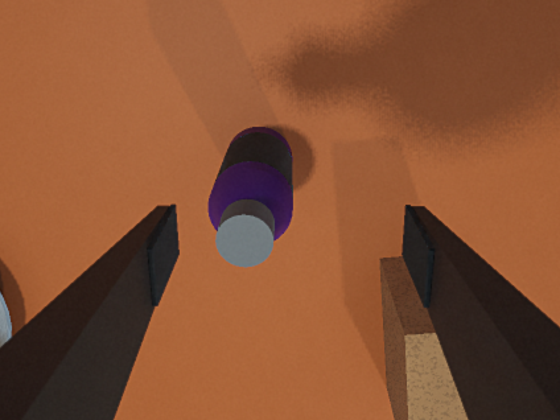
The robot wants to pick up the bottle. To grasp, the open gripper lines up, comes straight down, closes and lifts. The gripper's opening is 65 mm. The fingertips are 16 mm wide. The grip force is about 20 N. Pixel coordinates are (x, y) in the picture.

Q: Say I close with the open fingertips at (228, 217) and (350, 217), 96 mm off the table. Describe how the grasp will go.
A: A finger hits the bottle on the way in.
